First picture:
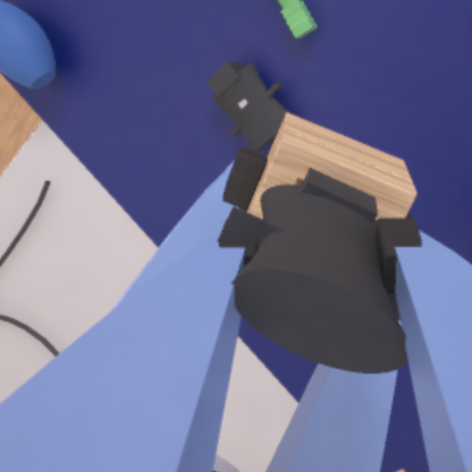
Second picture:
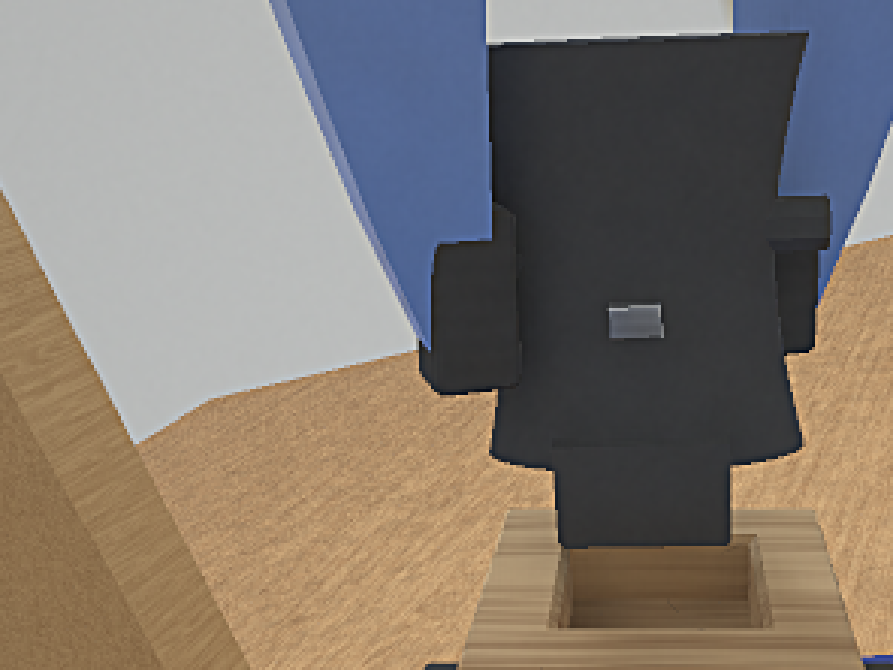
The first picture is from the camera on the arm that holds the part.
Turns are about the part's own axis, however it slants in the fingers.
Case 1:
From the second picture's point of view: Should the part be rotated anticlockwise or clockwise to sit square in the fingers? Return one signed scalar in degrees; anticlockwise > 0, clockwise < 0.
25
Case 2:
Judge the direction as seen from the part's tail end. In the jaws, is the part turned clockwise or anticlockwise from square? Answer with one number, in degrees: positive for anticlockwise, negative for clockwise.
-25
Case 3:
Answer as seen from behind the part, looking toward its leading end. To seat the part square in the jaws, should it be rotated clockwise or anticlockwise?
Anticlockwise
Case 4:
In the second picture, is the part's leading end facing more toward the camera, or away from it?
Away
